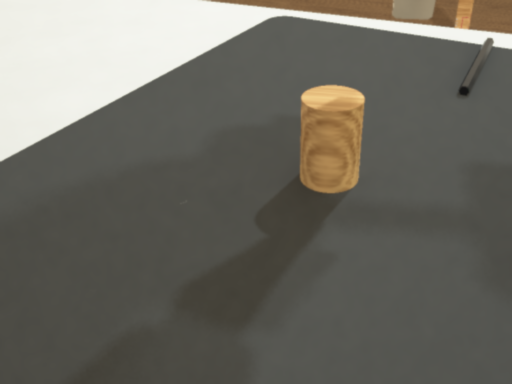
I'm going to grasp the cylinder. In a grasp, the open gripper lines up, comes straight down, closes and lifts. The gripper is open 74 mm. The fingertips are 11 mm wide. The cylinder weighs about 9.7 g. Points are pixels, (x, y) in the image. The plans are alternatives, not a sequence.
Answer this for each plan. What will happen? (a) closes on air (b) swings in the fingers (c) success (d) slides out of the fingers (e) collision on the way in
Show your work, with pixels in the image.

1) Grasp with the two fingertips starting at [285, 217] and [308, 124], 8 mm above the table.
Way in: clear.
The fingers overlap it by 27 mm from their tips.
They meet a corner or a slope.
That's too steep for friction to hold.
Answer: d

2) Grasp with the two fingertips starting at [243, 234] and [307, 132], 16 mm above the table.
Way in: a finger hits the cylinder at [321, 89].
Answer: e

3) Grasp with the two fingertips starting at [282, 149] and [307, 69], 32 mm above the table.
Way in: clear.
The fingers overlap it by 4 mm from their tips.
They meet a corner or a slope.
That's too steep for friction to hold.
Answer: d

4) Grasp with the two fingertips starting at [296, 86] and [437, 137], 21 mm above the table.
Way in: clear.
Between the pads: nothing. They close 7 mm to the side of it.
Answer: a

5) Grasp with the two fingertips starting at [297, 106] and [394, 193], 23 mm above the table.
Way in: clear.
The fingers overlap it by 13 mm from their tips.
Width at the pads: 23 mm
Once gripped, the pads press on it head-on.
Weight: about 9.7 g
Center of mass: [330, 139], 4 mm horizontally from the middle of where it's gripped
The pads can hold that.
Answer: c

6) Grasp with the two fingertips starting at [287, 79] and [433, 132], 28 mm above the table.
Way in: clear.
The fingers overlap it by 7 mm from their tips.
They meet a corner or a slope.
That's too steep for friction to hold.
Answer: d

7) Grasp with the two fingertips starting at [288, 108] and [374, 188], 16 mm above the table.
Way in: clear.
The fingers overlap it by 20 mm from their tips.
Width at the pads: 23 mm
Once gripped, the pads press on it head-on.
Weight: about 9.7 g
Center of mass: [330, 139], 1 mm horizontally from the middle of where it's gripped
The pads can hold that.
Answer: c

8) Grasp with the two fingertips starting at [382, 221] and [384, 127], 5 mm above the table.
Way in: clear.
Between the pads: nothing. They close 4 mm to the side of it.
Answer: a
